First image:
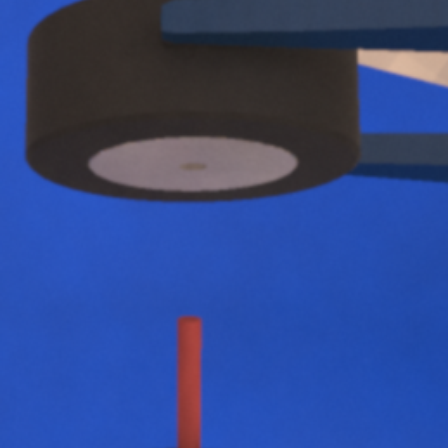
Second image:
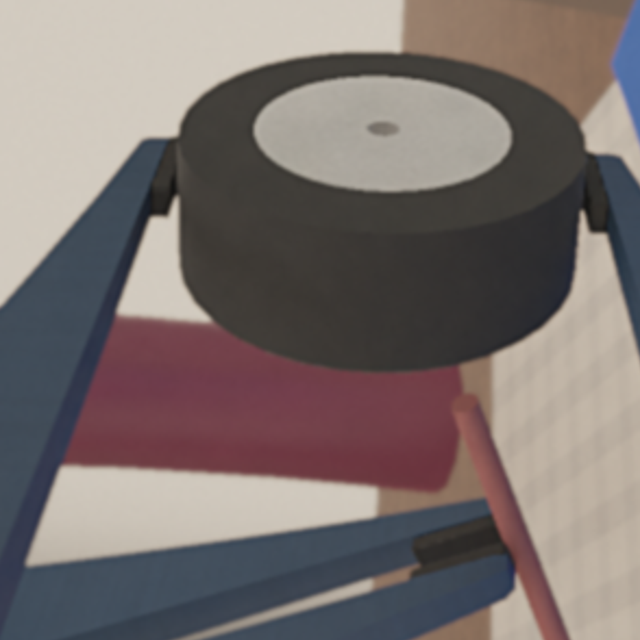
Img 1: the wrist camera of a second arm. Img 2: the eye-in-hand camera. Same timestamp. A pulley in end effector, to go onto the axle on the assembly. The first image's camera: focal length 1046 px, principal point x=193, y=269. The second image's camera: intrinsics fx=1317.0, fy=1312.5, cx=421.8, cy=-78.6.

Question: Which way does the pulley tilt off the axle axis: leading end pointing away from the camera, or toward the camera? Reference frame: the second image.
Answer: Away
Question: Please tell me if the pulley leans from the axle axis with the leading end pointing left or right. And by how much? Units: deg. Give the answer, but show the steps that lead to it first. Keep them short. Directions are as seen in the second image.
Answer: Leading end at x=378, y=255
10 mm back along its center line: x=380, y=190
If it were straight, that would be at x=353, y=194
The difference has a component of 26.4 px right
At about 7.4 px/mm, that's 26.4 / 7.4 = 3.6 mm
Its back end leans asin(3.6 / 10) = 21° that way, so its leading end points left
Final answer: Left, 21°
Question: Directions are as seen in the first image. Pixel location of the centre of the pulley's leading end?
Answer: x=193, y=166
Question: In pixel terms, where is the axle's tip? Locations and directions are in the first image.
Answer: x=189, y=319
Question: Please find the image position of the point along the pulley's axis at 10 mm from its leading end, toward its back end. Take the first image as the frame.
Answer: x=192, y=107
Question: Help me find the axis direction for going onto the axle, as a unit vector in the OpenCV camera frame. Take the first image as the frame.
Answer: [-0.01, 0.98, 0.22]
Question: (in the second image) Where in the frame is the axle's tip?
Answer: x=464, y=402
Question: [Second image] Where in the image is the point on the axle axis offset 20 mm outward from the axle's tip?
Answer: x=419, y=286
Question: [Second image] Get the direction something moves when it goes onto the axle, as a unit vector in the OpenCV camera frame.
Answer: [0.32, 0.91, 0.27]
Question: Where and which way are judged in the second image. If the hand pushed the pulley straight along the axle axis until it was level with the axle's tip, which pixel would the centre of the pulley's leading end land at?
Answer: x=439, y=411
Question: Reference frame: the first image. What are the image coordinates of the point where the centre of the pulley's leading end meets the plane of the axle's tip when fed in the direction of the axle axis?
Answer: x=192, y=324
